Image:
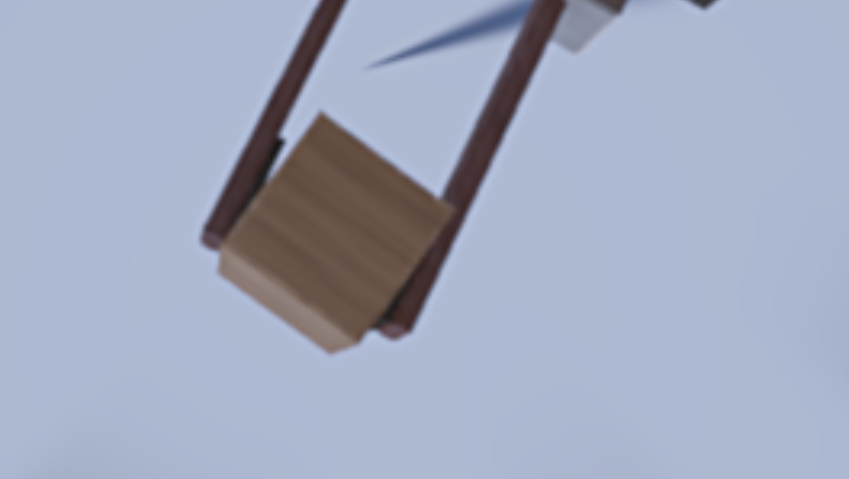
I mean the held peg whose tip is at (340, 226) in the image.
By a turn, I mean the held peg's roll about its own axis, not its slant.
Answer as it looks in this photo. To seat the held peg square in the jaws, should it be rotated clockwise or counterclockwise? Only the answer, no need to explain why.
counterclockwise

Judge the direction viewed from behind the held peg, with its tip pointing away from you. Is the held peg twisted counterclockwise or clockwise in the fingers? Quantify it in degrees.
9 degrees counterclockwise

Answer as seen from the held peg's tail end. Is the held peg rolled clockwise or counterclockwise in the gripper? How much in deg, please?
9 degrees counterclockwise

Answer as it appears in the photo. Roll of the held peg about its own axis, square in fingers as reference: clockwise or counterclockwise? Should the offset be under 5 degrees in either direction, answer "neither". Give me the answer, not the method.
clockwise
